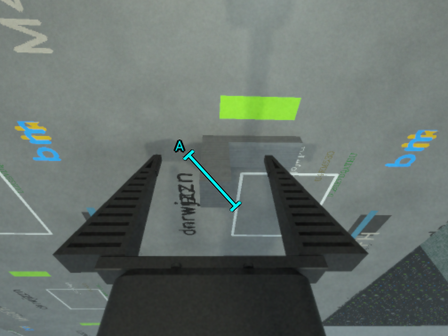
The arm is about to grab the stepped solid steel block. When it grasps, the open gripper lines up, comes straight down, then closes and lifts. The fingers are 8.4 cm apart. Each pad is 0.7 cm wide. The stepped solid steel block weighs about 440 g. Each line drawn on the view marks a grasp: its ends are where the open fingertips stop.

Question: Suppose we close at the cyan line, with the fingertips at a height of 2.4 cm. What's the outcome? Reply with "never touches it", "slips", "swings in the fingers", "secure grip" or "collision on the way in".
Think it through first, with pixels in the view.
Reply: Open fingertips: [188, 155] and [235, 206]
Way in: clear.
The fingers overlap it by 2.8 cm from their tips.
They meet a corner or a slope.
That's too steep for friction to hold.
Answer: slips
